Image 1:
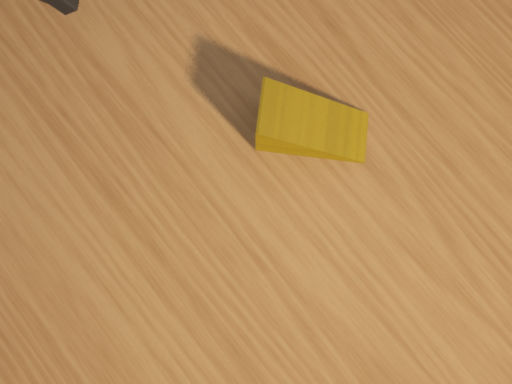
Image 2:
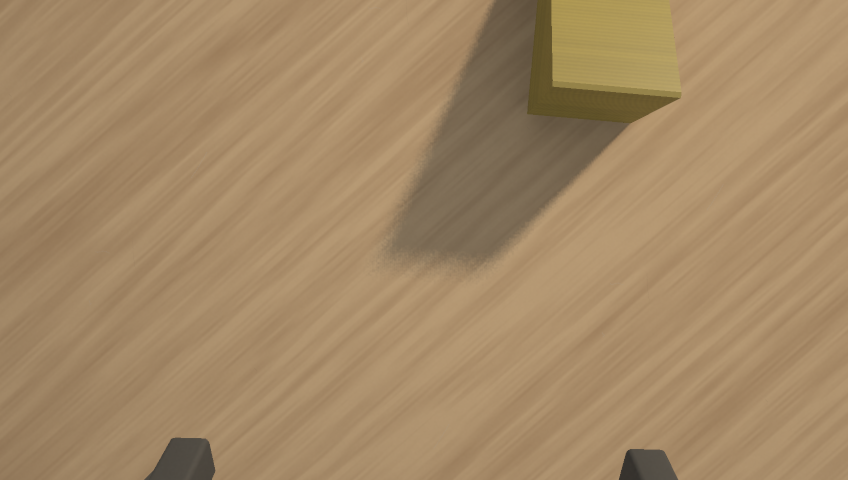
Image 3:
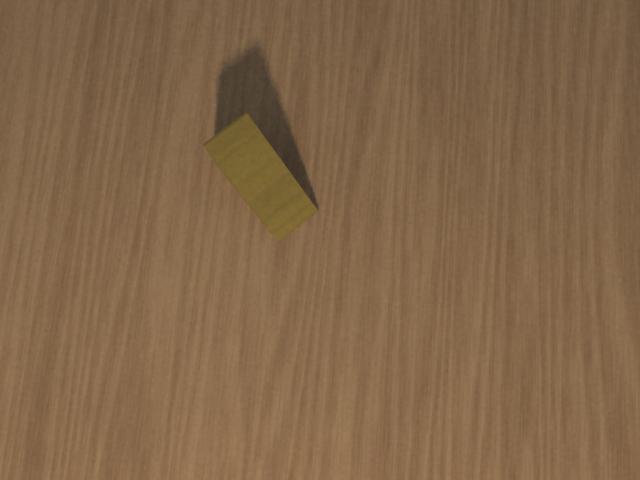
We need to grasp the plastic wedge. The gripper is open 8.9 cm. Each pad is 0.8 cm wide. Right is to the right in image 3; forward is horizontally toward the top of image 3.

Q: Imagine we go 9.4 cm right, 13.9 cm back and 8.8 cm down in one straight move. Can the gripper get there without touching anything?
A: Yes.
